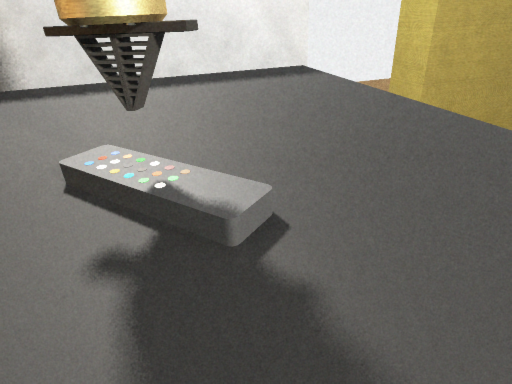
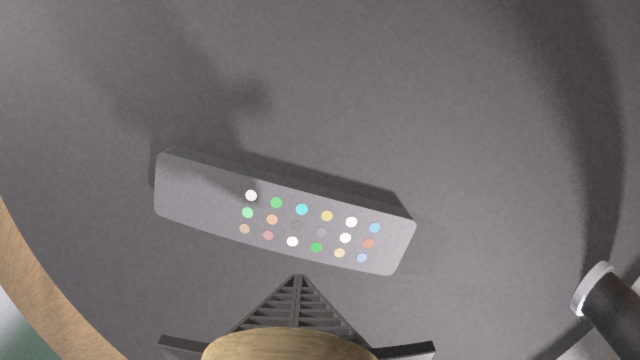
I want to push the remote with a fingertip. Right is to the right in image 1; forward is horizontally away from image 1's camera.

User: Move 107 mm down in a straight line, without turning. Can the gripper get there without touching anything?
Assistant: No.
